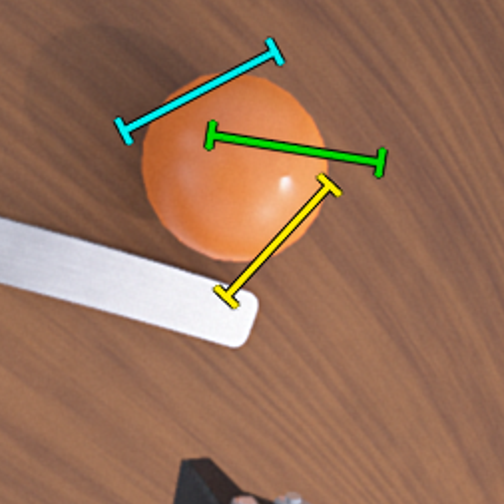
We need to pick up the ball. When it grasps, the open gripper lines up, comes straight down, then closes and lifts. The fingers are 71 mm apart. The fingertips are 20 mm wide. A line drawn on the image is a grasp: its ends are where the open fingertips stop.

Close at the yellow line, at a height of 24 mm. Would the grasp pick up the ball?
No.
